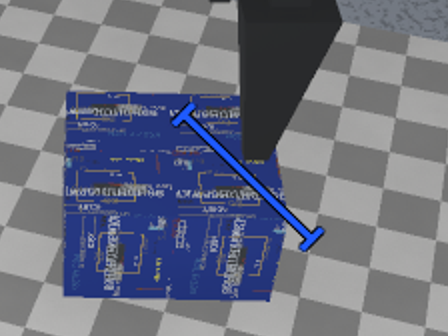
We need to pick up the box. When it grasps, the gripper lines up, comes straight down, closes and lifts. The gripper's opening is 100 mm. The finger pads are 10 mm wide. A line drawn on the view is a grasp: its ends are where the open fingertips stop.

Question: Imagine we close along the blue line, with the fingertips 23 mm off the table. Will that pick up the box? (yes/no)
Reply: no
